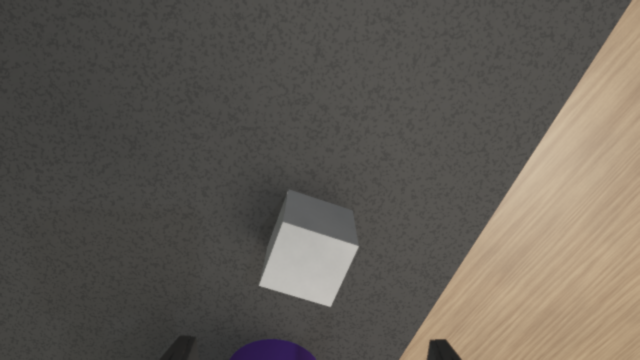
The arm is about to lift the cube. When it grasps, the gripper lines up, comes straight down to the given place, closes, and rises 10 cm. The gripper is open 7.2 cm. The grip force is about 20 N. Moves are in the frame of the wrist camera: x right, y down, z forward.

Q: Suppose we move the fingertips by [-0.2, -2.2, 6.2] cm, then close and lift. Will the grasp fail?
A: No.

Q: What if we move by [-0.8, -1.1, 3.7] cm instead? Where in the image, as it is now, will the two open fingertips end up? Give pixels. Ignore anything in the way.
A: [205, 289] and [382, 292]

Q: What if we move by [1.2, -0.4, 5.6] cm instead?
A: [261, 292] and [419, 294]

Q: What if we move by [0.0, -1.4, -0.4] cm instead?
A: [195, 314] and [429, 317]

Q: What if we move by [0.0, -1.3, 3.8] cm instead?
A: [226, 282] and [402, 285]
